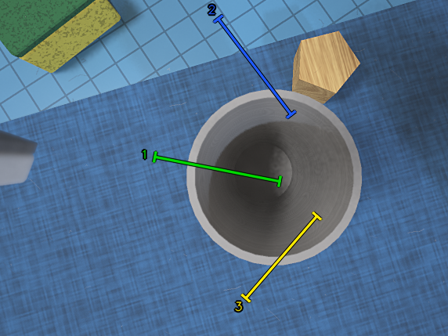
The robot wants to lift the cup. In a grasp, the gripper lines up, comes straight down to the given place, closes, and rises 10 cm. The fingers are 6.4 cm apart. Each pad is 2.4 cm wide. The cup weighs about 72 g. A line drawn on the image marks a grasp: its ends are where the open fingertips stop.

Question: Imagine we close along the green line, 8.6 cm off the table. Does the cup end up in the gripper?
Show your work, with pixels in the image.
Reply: Open fingertips: (154, 156) and (279, 181)
Way in: clear.
The fingers overlap it by 2.0 cm from their tips.
Width at the pads: 0.6 cm
Once gripped, the pads press on it about 10° from head-on.
Weight: about 72 g
Center of mass: (266, 173), 3.4 cm horizontally from the middle of where it's gripped
The pads can hold that.
Answer: Yes.
